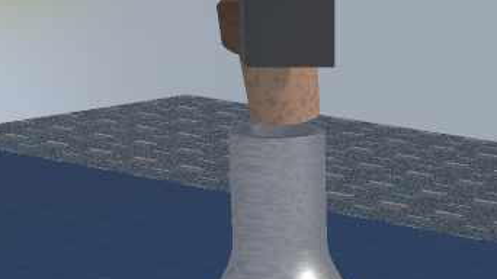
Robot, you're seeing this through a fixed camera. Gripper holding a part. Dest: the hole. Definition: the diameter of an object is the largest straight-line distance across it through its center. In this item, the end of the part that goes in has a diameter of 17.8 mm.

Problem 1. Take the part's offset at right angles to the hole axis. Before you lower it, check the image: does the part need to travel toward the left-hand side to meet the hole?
Yes
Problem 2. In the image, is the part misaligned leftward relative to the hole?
No
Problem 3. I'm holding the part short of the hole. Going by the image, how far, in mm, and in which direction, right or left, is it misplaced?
2 mm, right
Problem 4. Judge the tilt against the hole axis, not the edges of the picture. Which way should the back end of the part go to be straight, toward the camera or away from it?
Away from the camera, by 9°.
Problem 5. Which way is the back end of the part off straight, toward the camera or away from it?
Toward the camera, by 9°.
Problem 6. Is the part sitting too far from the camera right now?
No
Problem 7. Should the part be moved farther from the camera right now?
Yes
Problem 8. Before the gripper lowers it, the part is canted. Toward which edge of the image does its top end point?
Left
